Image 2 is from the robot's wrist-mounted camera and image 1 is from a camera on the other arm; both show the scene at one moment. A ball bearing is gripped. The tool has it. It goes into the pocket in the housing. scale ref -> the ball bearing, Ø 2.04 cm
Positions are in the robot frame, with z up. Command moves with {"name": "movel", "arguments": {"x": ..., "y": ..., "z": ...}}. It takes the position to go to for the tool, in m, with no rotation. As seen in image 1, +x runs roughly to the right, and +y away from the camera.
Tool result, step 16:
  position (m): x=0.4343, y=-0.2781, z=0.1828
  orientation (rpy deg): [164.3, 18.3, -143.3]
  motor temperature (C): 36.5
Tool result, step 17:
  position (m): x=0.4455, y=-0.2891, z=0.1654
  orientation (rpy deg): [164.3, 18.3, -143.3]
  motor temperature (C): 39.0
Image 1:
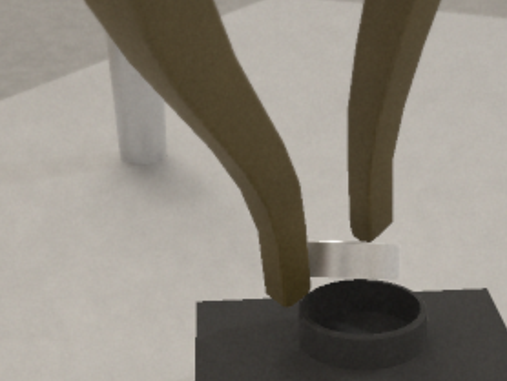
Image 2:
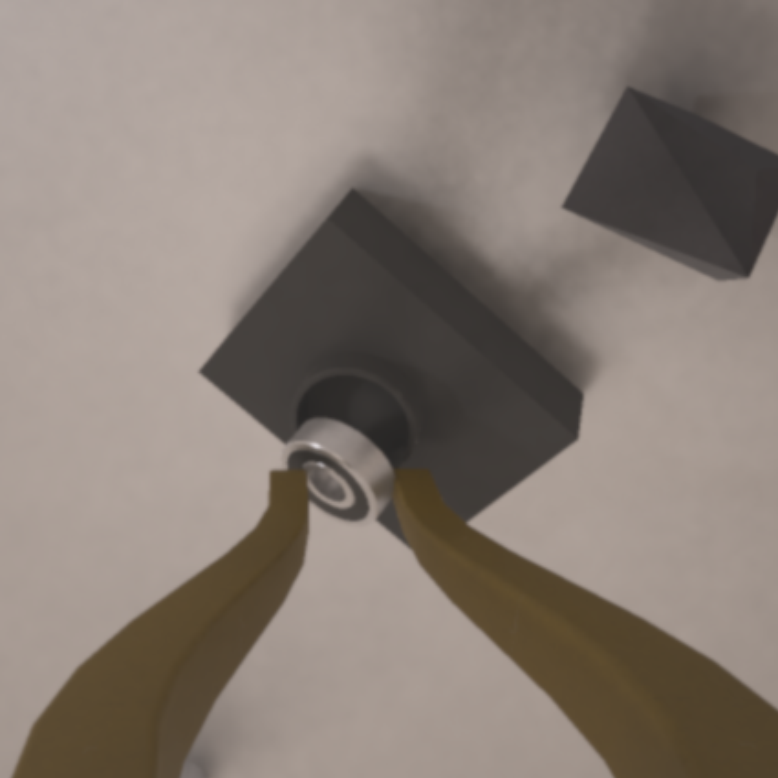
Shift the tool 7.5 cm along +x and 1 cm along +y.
{"name": "movel", "arguments": {"x": 0.5205, "y": -0.2791, "z": 0.1654}}
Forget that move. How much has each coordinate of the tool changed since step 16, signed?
x=0.0112, y=-0.0110, z=-0.0174
